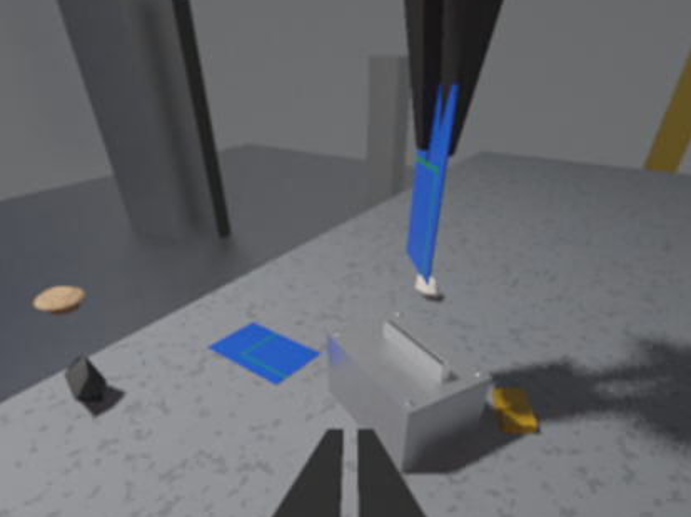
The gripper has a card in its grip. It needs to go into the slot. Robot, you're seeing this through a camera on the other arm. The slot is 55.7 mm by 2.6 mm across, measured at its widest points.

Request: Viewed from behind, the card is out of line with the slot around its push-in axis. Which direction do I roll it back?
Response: Counterclockwise

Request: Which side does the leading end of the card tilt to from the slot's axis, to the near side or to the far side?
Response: Near side

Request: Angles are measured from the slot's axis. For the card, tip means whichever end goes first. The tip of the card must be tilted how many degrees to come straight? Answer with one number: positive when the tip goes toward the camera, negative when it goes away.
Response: -4°

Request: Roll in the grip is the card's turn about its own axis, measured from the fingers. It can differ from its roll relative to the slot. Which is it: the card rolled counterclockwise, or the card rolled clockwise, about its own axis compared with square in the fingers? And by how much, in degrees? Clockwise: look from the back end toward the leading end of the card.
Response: 25° clockwise

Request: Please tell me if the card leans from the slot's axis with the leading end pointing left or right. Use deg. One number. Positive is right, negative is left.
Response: -1

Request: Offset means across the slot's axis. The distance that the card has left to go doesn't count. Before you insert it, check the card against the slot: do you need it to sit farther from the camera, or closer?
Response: Closer

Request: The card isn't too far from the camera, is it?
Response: Yes, it is.
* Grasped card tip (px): (416, 267)
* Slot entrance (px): (415, 340)
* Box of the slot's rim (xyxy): [388, 320, 446, 364]
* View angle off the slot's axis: 57°
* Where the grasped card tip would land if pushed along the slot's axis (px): (409, 333)
